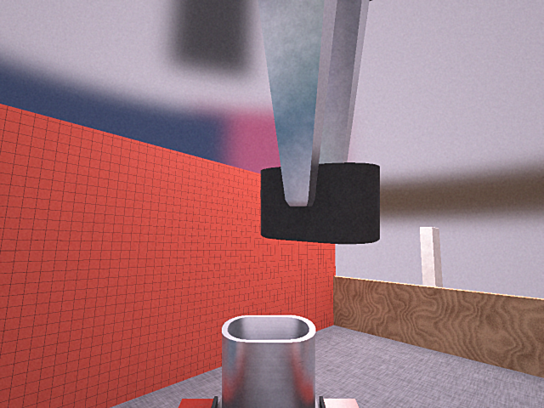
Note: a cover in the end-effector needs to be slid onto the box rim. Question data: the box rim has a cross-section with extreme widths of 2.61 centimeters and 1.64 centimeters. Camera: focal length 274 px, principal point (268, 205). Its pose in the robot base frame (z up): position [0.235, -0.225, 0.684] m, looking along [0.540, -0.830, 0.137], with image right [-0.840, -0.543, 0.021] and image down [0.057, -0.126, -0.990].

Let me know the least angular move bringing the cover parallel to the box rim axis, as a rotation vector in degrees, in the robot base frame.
[0, 0, 0]
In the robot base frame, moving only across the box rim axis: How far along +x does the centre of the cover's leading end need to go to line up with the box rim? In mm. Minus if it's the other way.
13.5
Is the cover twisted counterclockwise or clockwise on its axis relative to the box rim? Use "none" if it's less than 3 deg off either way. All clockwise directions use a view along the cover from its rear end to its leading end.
Clockwise
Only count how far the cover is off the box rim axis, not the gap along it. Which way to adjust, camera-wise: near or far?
Far.
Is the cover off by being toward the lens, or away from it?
Toward the lens, 3.9 mm.
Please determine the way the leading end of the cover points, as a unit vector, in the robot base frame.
[0.06, -0.14, -0.99]
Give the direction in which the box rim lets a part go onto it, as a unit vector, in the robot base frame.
[0.06, -0.14, -0.99]
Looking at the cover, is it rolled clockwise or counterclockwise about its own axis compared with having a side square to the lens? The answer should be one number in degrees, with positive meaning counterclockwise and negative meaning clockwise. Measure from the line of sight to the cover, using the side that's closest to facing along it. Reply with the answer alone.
-21
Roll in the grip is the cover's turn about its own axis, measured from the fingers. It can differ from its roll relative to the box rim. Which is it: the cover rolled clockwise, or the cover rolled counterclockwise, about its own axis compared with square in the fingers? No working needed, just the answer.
Clockwise
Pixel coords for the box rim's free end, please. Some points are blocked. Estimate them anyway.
(268, 327)
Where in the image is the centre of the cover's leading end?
(317, 236)
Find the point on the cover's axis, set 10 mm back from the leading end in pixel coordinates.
(317, 198)
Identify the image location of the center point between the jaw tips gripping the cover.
(318, 205)
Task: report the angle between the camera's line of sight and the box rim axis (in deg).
65
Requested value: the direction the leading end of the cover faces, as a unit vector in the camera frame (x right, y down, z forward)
[0.00, 1.00, 0.01]
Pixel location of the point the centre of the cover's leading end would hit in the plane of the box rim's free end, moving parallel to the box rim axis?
(316, 335)
